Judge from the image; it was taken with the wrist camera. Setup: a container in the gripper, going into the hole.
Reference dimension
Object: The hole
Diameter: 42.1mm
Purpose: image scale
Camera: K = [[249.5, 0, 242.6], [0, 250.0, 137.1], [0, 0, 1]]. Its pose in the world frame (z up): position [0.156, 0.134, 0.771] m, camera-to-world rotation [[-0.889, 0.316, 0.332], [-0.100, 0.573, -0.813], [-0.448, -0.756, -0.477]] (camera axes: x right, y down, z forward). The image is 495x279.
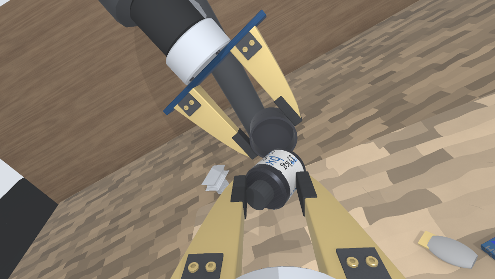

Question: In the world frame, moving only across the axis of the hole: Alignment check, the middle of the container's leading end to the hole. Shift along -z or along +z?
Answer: +z
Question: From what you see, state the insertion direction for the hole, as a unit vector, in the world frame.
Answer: [0.13, -0.98, -0.15]
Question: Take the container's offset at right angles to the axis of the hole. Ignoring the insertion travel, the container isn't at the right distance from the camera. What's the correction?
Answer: Bring it closer to the camera.
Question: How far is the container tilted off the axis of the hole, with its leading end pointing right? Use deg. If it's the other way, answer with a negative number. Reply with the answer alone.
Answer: +32
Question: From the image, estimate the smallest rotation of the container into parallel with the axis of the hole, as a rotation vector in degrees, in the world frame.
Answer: [-11, -6, 30]
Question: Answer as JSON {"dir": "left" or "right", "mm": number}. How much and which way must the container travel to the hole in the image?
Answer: {"dir": "left", "mm": 7}
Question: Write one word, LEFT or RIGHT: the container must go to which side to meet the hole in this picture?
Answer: LEFT
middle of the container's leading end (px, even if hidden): [286, 166]
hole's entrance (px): [273, 139]
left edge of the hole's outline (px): [252, 143]
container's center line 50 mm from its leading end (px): [255, 199]
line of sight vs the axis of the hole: 25 deg
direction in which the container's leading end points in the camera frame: [0.58, -0.38, 0.72]
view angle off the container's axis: 40 deg
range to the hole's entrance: 24.3 cm
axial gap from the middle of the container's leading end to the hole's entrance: 35 mm
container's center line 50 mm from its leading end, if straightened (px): [295, 204]
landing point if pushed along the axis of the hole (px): [282, 147]
